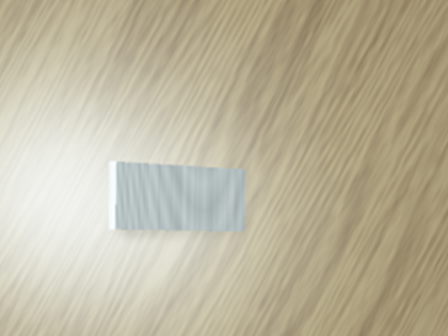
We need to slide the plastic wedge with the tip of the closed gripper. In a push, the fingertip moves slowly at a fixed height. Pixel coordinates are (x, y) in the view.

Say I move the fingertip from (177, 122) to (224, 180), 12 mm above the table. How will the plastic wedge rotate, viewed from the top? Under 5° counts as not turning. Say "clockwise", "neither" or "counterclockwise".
clockwise

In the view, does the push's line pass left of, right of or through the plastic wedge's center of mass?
Right of it

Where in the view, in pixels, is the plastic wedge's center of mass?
(160, 198)

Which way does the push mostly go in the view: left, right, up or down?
down
